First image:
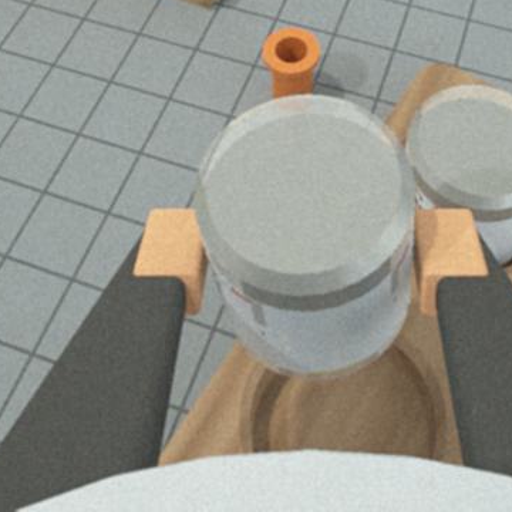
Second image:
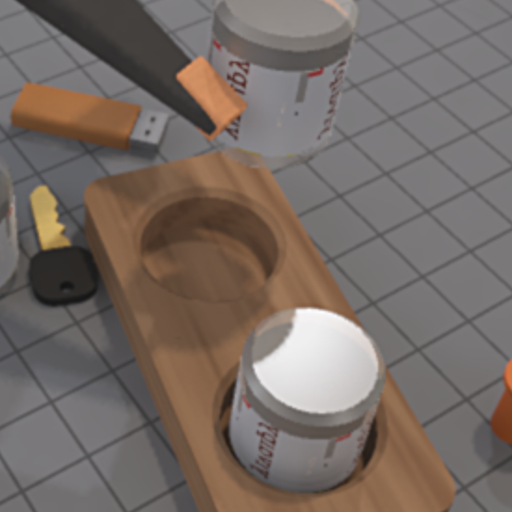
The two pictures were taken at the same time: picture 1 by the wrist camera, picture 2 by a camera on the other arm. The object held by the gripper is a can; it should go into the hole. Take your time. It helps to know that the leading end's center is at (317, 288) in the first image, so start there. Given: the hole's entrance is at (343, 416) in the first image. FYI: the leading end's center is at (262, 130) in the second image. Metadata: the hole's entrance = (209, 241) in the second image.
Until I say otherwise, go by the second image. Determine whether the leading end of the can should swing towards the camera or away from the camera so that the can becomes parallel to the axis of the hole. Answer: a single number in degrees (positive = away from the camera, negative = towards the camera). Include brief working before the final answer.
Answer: If it were straight, the can would be seen about 48° from end-on
It's seen about 51° from end-on
Its back end leans 51 - 48 = 3° away from the camera, so its leading end points towards the camera
=> 3

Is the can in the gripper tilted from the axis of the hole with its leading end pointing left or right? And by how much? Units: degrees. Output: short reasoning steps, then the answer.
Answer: Leading end at (262, 130)
30 mm back along its center line: (282, 24)
If it were straight, that would be at (278, 28)
The difference has a component of 3.6 px right
At about 4.63 px/mm, that's 3.6 / 4.63 = 0.8 mm
Its back end leans asin(0.8 / 30) = 2° that way, so its leading end points left
=> left, 2°

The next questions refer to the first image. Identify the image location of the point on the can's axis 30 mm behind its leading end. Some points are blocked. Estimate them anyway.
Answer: (305, 201)

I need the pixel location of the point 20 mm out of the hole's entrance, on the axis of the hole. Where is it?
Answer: (346, 380)

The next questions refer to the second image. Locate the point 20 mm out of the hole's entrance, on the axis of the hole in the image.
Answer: (215, 189)

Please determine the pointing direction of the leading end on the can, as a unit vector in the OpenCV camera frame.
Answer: [-0.05, 0.70, 0.71]

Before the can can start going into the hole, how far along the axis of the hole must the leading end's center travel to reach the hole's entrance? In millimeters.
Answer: 41.6 mm

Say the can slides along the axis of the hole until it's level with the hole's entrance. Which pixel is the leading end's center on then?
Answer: (245, 244)

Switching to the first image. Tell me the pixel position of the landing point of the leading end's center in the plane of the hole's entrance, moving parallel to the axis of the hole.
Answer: (316, 374)

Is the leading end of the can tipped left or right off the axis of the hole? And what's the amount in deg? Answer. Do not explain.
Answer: right, 4°

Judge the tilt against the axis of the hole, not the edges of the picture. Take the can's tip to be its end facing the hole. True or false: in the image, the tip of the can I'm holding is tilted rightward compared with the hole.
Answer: True
